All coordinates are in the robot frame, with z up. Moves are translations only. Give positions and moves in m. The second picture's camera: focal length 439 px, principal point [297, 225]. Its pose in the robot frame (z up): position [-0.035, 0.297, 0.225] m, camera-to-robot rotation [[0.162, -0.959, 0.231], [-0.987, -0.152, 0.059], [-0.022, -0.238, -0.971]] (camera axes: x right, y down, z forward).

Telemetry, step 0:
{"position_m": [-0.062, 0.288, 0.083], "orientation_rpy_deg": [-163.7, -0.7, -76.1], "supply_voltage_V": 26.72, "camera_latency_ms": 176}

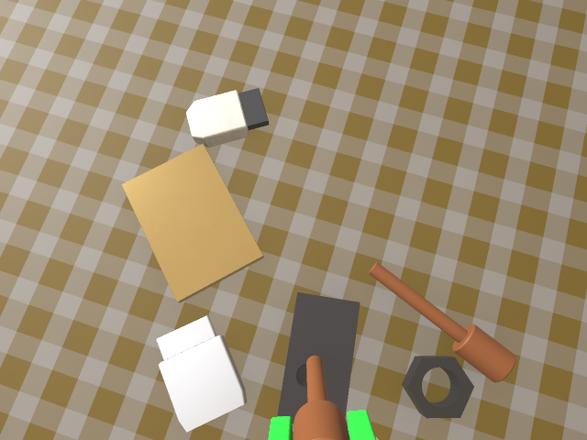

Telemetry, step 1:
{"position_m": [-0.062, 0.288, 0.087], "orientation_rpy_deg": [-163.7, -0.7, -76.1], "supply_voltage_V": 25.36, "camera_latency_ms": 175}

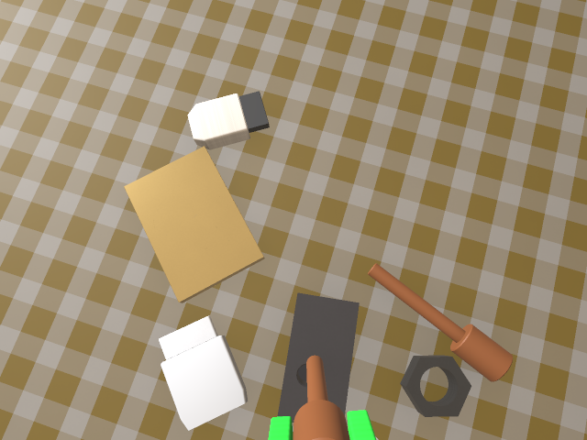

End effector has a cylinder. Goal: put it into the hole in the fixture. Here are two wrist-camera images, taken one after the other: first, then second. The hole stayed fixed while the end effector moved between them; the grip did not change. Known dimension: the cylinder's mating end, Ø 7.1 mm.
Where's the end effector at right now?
[-0.062, 0.288, 0.087]
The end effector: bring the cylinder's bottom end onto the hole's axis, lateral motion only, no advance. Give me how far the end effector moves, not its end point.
[-0.006, 0.002, 0.000]
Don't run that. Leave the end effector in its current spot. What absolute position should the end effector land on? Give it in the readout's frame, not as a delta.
[-0.062, 0.288, 0.087]
